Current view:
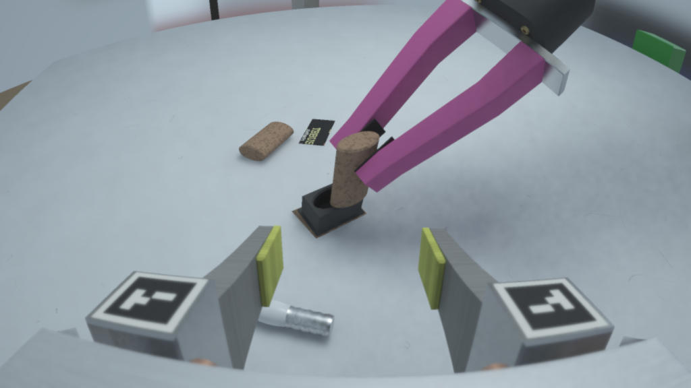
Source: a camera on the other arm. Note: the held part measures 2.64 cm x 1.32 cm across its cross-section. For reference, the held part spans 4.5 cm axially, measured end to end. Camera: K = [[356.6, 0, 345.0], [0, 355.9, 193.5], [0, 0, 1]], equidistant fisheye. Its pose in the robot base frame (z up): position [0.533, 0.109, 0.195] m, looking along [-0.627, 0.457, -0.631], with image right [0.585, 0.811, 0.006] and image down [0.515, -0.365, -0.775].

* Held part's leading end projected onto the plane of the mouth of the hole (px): (349,197)

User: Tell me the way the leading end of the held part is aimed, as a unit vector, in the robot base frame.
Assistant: [-0.18, 0.01, -0.98]
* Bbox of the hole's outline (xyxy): [313, 185, 352, 207]

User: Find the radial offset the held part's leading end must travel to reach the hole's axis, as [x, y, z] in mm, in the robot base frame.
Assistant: [-5.6, -7.7, 1.1]

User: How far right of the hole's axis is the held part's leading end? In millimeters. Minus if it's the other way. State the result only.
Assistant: 9.6

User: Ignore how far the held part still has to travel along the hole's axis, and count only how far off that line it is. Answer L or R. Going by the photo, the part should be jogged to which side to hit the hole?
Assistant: L

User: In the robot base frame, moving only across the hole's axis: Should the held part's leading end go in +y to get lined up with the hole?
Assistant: No
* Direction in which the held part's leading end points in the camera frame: [-0.11, 0.66, 0.74]

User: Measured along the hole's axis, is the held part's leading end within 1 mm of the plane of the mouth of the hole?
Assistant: Yes

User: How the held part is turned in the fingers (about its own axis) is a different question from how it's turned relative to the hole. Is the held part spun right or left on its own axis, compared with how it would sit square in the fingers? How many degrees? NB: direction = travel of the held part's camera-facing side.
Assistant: 1° right
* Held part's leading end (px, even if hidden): (349,197)
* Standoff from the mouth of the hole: 0.3 mm
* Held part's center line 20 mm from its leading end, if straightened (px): (353,174)

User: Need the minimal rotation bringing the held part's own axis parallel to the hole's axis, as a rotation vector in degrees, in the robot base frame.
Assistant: [-1, 0, 0]
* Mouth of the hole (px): (333,196)
